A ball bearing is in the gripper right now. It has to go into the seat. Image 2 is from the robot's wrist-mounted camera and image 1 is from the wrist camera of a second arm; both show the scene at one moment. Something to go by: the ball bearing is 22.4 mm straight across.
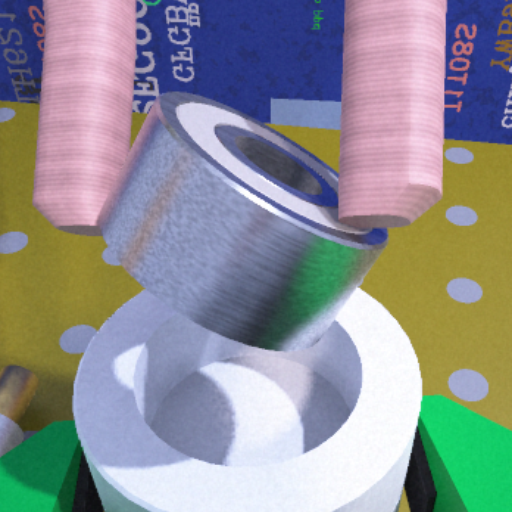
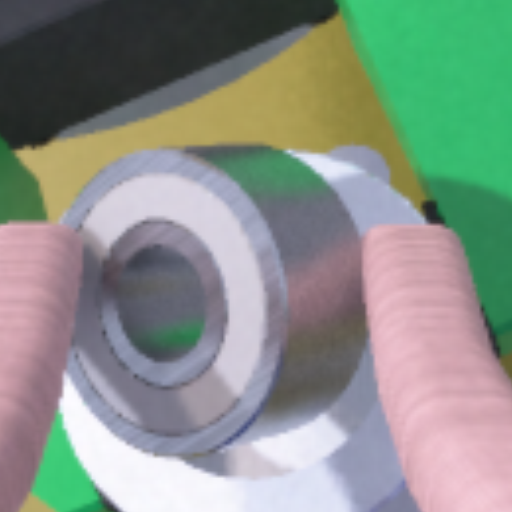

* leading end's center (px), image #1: [218, 266]
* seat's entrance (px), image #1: [248, 368]
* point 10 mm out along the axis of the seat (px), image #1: [244, 297]
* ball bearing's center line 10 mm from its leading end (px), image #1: [274, 173]
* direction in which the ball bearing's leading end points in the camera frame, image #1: [-0.51, 0.76, 0.39]
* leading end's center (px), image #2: [249, 288]
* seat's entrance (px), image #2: [255, 340]
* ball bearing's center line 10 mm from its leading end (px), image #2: [167, 302]
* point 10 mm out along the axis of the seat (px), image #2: [228, 301]
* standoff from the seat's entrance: 1.30 cm
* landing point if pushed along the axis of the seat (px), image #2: [283, 340]
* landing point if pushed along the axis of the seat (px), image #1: [227, 363]
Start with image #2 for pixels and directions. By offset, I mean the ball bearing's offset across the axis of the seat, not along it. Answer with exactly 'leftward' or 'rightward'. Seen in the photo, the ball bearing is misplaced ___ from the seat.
rightward
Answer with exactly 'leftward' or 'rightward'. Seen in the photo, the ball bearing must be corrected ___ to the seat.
leftward
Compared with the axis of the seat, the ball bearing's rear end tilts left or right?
left
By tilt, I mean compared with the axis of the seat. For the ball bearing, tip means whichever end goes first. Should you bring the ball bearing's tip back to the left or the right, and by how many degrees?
The left, 25°
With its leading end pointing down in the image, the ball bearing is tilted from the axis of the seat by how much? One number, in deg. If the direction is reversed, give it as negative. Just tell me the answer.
-22
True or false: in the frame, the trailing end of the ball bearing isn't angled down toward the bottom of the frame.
False
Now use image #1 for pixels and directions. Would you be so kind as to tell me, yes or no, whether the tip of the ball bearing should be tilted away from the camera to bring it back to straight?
Yes
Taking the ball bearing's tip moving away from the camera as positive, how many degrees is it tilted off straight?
-13°
